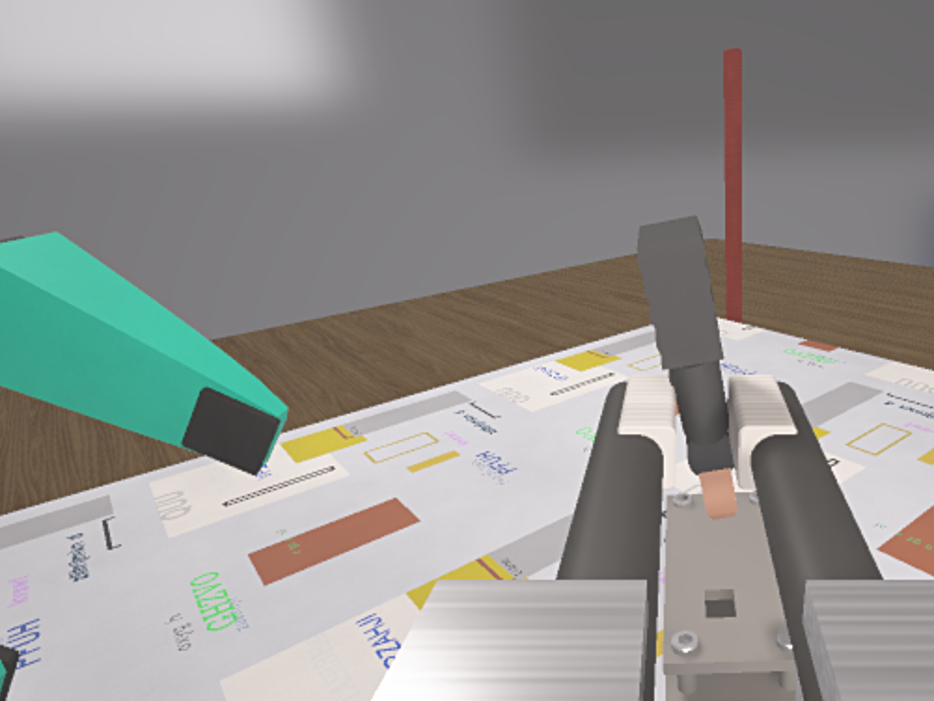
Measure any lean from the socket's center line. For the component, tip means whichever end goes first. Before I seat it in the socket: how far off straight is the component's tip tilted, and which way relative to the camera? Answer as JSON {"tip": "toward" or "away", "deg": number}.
{"tip": "away", "deg": 6}

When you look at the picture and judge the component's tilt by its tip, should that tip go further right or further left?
The tip should go further left.

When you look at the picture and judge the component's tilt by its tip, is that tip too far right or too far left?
The tip is too far right.

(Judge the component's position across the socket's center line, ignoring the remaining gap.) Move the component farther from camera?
No

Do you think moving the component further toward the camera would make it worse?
No

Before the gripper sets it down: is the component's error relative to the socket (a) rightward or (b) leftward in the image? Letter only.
a

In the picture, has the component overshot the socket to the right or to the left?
It has overshot to the right.

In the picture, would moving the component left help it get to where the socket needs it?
Yes
